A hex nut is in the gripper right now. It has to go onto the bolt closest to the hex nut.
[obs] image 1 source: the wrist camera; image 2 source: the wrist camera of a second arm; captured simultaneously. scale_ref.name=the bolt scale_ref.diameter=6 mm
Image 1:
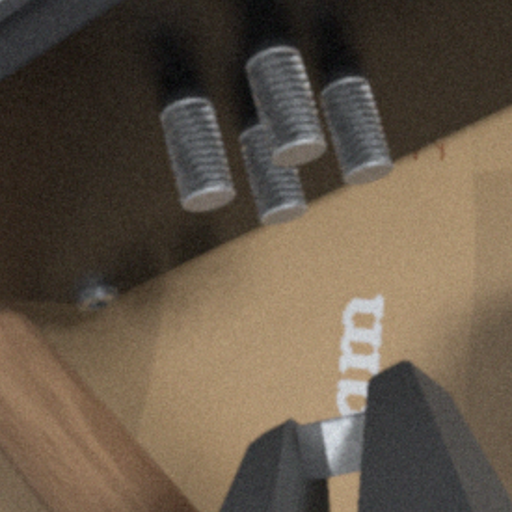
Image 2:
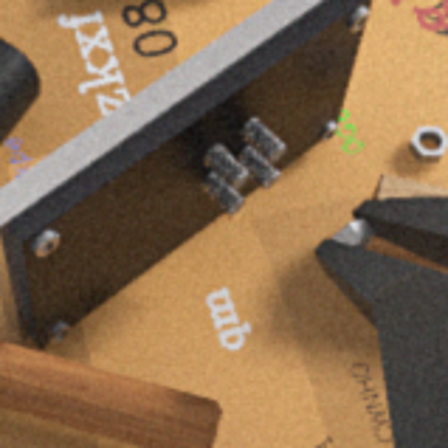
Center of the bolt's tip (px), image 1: [299, 154]
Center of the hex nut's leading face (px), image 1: [352, 414]
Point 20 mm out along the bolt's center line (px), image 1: [351, 344]
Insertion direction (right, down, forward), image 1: [-0.26, -0.92, 0.28]
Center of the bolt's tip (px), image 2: [277, 154]
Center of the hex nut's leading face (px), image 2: [344, 232]
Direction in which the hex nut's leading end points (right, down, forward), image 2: [-0.54, -0.78, 0.32]
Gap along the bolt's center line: 26.3 mm
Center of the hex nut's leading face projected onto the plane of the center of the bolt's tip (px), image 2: [271, 160]
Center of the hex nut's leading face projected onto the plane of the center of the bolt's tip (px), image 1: [284, 163]
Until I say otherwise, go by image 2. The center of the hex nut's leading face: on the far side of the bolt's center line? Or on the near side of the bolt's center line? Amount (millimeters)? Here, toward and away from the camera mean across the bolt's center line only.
Near side, 0.6 mm
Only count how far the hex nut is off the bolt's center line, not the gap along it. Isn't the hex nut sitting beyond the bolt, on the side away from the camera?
No
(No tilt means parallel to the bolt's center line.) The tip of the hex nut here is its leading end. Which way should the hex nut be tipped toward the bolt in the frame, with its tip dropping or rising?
dropping
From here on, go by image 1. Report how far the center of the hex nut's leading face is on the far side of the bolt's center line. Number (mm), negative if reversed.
1.3
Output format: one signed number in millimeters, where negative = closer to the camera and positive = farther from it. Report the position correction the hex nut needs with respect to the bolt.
-1.3
